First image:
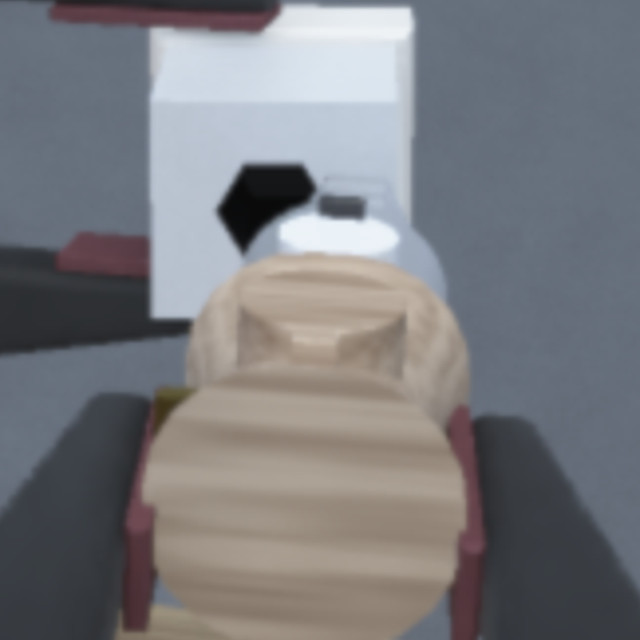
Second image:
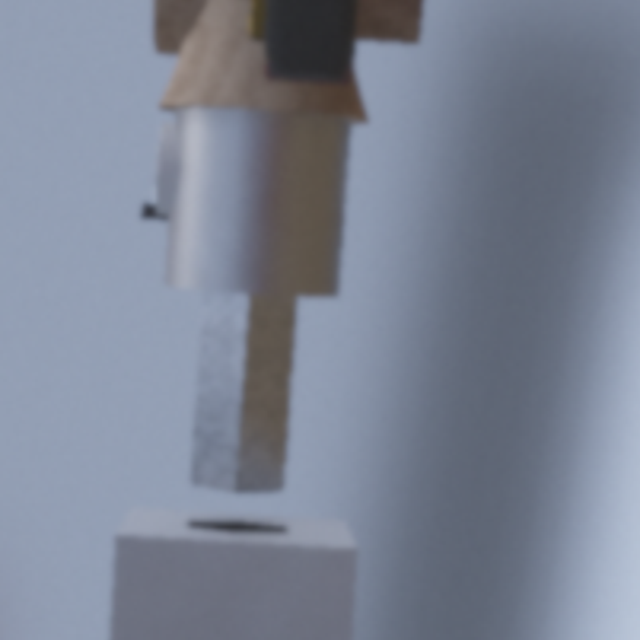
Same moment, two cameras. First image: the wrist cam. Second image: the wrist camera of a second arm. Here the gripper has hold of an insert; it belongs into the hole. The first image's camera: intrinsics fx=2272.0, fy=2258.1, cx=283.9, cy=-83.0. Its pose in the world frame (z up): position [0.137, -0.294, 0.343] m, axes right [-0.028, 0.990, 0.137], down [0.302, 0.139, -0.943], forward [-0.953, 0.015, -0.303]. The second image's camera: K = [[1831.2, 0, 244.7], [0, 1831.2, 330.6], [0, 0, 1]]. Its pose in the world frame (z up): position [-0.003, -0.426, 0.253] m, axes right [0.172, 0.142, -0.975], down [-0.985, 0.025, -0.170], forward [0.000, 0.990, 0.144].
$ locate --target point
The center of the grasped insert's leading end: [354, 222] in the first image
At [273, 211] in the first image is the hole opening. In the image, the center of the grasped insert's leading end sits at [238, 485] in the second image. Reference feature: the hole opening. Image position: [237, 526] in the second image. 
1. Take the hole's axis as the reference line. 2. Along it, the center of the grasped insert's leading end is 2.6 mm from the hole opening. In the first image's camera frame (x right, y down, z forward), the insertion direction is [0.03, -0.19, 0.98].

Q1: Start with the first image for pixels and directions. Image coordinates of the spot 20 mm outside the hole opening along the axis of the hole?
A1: [261, 308]
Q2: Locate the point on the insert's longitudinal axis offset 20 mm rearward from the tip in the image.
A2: [336, 324]
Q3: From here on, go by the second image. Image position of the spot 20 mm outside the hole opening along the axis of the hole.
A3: [252, 261]
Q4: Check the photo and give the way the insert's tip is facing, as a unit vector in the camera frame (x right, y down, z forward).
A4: [-0.07, 1.00, 0.06]
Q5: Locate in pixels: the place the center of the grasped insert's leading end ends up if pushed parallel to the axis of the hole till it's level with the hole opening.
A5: [236, 518]
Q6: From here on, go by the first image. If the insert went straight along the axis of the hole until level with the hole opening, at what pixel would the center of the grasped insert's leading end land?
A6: [355, 211]
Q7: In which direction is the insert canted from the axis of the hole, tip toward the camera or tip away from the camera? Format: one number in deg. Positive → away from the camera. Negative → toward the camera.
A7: -1
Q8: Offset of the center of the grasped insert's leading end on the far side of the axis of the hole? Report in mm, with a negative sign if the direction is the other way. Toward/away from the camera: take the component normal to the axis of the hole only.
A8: -1
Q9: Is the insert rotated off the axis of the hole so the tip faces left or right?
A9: right
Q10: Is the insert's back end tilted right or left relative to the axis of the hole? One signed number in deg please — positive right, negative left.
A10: -3
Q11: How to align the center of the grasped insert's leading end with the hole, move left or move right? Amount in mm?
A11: 6 mm left
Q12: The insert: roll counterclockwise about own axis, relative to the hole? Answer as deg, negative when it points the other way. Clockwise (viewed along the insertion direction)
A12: -3
